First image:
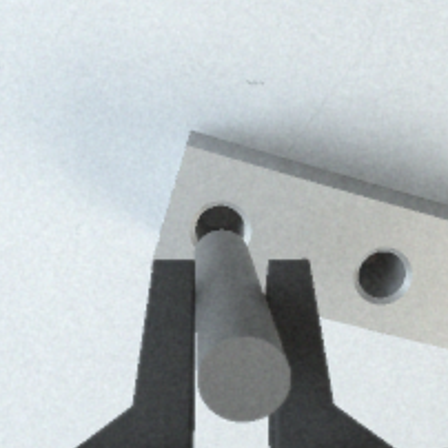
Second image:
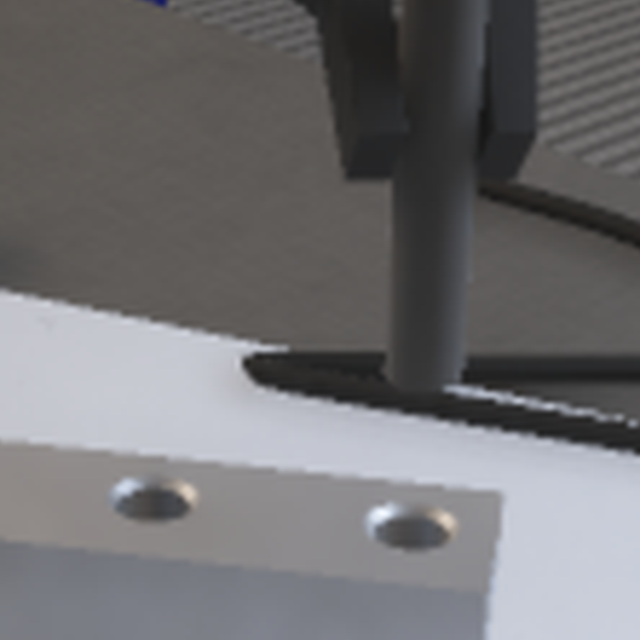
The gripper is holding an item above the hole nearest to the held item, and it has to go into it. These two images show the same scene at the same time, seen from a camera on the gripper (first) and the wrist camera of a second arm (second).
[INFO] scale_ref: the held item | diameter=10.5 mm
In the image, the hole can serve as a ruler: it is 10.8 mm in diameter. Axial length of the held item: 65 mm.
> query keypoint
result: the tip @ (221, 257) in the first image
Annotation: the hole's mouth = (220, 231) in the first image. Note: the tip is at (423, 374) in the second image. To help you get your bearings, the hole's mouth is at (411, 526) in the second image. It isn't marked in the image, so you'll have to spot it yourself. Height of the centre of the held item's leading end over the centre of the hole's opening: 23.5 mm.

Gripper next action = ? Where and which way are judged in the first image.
It's lined up and straight, so guide it straight in.
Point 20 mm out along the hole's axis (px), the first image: (221, 253)
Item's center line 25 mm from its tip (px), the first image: (227, 290)
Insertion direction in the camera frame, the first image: [0.00, -0.03, 1.00]
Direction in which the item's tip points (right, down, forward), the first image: [-0.03, 0.00, 1.00]
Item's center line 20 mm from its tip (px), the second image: (430, 234)
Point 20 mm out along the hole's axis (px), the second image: (421, 397)
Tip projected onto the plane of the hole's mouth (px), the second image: (411, 526)
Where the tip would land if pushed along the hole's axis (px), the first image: (220, 231)
